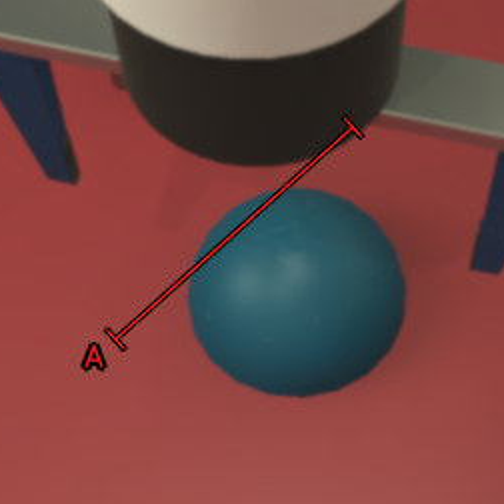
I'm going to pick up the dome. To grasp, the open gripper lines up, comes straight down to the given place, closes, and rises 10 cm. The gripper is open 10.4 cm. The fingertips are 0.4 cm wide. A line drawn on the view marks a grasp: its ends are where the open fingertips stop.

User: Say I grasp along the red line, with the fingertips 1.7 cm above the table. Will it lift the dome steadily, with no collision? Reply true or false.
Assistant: false
